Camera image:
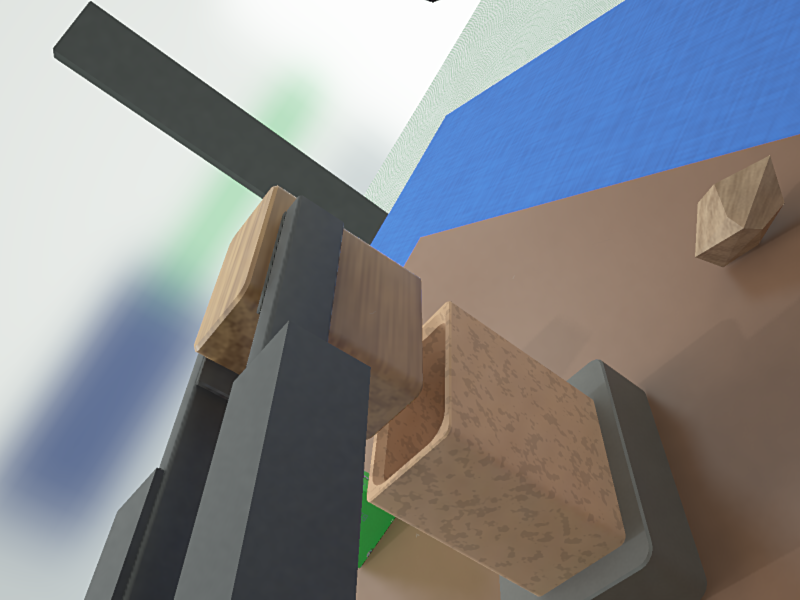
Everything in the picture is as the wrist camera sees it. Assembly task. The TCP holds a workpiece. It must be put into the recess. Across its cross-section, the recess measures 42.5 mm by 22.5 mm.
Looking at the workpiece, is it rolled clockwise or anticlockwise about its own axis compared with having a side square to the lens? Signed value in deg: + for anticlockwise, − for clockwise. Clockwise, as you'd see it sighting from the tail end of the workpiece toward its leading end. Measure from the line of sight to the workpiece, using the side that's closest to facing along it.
-36
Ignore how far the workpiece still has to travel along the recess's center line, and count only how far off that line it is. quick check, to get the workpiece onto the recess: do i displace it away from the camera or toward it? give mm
away from the camera, 5.2 mm
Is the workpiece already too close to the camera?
Yes
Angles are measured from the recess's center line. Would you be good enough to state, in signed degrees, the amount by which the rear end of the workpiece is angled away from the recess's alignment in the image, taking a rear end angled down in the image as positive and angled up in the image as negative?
+2°
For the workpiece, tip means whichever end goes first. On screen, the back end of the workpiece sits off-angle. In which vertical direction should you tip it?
Up
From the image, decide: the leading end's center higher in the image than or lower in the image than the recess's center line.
higher
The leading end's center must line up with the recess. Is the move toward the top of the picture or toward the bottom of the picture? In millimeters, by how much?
5.7 mm down
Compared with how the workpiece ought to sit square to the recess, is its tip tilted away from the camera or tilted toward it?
Away from the camera
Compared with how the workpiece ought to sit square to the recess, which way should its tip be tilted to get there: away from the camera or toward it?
Toward it
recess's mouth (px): (410, 393)
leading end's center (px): (395, 355)
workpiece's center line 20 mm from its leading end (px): (324, 313)
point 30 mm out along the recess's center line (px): (308, 329)
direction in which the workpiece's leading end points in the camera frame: [0.79, 0.49, 0.37]
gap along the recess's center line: 10.5 mm
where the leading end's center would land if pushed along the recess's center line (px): (430, 377)
